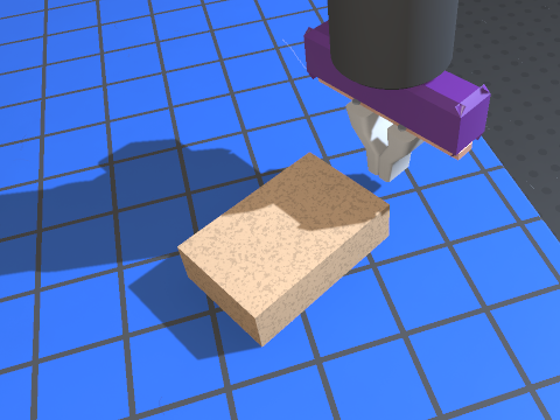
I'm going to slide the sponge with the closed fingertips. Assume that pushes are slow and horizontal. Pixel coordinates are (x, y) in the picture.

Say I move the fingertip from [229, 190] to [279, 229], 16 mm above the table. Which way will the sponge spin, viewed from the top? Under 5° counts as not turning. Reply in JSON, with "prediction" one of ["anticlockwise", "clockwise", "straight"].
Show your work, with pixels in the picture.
In the picture, it goes mostly right.
The center of mass is at [288, 241].
The push's line passes through the center of mass.
Pushing right, through the center of mass, slides it with almost no turn.
Answer: {"prediction": "straight"}
